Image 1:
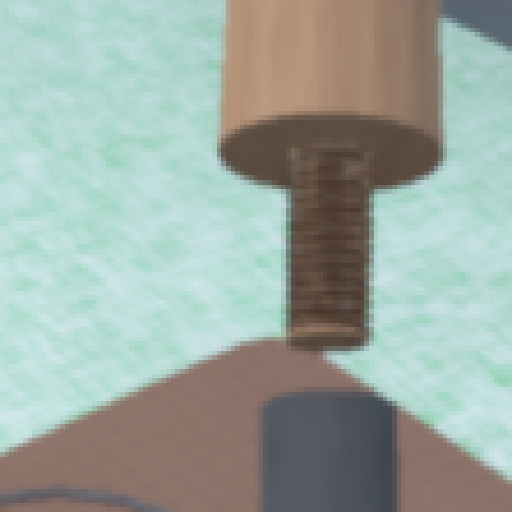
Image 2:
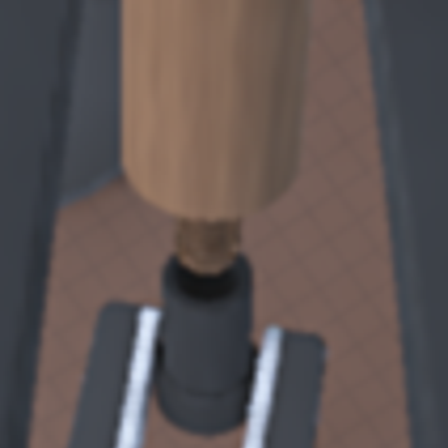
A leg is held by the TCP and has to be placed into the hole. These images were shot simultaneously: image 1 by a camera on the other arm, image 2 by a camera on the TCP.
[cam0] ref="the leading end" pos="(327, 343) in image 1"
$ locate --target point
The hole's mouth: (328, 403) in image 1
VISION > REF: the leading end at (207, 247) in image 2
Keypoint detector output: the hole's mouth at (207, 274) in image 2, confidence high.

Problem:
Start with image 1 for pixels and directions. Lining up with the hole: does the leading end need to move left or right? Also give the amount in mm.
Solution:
0 mm
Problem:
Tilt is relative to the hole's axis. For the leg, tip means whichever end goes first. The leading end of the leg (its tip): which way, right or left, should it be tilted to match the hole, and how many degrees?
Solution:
Right, 2°
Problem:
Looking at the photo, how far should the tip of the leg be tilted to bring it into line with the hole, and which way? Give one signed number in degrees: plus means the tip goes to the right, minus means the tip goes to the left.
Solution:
2°
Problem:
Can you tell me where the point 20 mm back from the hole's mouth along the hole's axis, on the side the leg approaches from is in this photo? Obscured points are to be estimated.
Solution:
(325, 186)
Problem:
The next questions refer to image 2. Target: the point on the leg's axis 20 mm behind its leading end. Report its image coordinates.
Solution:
(212, 135)
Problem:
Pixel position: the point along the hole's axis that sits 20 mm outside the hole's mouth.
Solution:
(207, 166)
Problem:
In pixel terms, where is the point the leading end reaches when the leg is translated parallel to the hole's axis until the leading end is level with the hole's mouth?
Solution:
(207, 275)
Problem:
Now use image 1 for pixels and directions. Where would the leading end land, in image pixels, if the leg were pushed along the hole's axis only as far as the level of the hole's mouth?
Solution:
(328, 403)
